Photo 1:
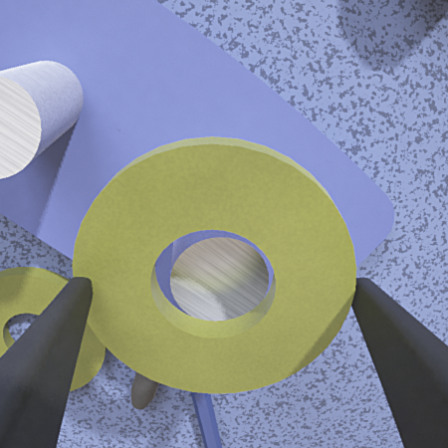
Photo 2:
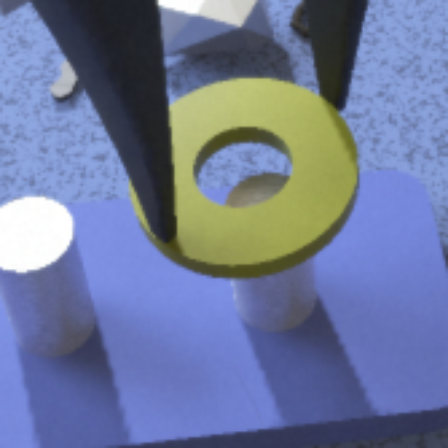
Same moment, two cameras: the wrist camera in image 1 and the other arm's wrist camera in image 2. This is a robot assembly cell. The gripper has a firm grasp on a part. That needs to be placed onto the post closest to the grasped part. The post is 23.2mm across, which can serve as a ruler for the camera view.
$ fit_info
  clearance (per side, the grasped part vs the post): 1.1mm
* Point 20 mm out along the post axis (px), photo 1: (224, 333)
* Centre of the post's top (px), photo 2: (268, 207)

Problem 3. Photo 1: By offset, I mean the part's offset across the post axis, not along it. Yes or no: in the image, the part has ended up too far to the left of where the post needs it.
Yes
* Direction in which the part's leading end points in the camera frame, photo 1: [0.08, -0.53, 0.84]

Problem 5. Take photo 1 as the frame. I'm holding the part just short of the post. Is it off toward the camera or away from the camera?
It's off toward the camera.

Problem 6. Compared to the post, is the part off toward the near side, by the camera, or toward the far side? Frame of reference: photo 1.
Toward the near side, 6 mm.
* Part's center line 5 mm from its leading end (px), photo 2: (243, 169)
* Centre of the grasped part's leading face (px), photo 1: (214, 271)

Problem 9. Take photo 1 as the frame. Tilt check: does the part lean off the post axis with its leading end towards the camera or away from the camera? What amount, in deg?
Away, 1°
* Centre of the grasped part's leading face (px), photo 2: (245, 181)
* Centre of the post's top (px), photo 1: (219, 282)
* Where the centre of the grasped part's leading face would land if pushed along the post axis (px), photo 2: (247, 197)
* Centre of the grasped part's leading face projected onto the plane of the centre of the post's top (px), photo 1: (213, 258)
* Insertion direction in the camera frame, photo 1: [0.00, -0.54, 0.84]

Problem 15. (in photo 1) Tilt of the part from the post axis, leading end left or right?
Right

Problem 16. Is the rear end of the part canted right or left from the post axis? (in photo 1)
Left
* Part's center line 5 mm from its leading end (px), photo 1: (213, 283)

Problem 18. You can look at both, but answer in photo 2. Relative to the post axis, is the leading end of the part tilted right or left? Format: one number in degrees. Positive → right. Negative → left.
+4

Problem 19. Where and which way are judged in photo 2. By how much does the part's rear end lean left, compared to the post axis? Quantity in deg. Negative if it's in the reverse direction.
+4
